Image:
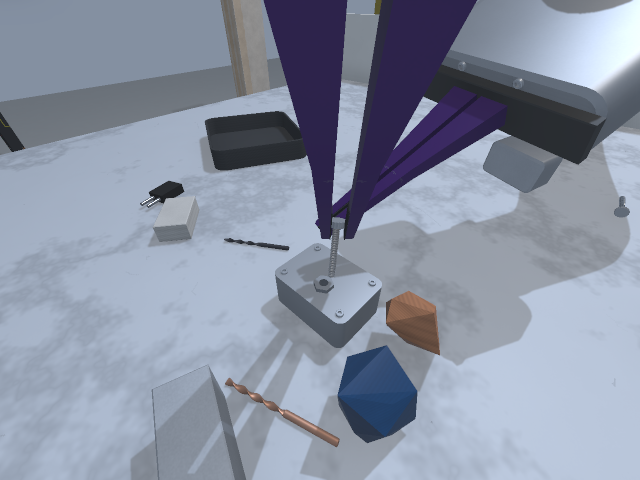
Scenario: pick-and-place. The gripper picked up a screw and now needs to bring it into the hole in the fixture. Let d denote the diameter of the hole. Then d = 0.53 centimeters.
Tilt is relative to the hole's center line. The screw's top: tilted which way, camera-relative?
Away from the camera.
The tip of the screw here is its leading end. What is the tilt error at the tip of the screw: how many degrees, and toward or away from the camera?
19.1° toward the camera
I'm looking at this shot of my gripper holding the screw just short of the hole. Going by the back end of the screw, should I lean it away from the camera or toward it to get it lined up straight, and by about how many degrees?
Toward the camera, 19.1°
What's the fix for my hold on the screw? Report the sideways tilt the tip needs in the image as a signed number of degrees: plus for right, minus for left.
3.6°
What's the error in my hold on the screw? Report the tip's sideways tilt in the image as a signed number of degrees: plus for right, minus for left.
-3.6°
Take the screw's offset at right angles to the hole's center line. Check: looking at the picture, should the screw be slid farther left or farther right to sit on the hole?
Farther left
